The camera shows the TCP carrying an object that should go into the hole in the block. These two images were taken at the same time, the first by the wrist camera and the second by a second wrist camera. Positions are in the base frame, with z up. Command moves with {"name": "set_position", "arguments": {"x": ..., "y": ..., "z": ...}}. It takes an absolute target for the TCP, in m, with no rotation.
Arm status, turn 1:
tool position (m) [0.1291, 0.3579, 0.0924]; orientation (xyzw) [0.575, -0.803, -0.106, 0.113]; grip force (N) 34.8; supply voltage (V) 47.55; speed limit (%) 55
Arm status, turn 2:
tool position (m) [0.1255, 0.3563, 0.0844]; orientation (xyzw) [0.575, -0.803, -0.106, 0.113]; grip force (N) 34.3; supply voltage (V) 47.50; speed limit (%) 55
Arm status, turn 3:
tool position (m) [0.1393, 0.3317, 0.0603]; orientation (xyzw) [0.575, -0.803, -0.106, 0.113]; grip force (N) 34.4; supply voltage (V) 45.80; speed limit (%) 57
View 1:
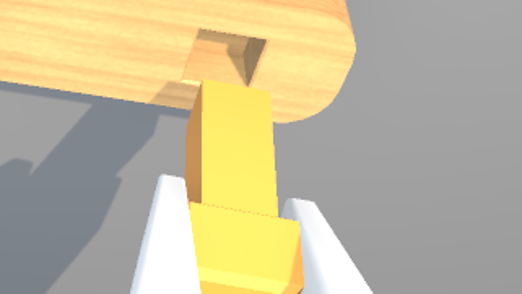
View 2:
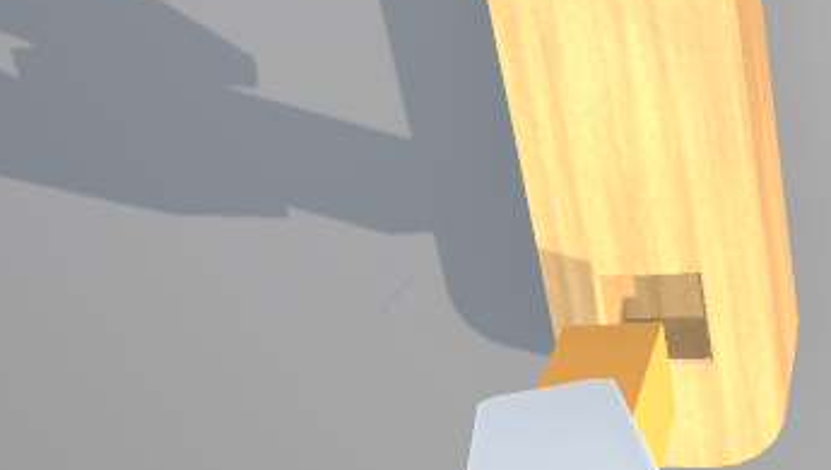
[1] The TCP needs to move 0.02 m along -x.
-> {"name": "set_position", "arguments": {"x": 0.1193, "y": 0.3317, "z": 0.0603}}
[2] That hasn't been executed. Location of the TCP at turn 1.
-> [0.1291, 0.3579, 0.0924]
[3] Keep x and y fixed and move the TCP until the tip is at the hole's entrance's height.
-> {"name": "set_position", "arguments": {"x": 0.1393, "y": 0.3317, "z": 0.0532}}
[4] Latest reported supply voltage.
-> 45.80 V
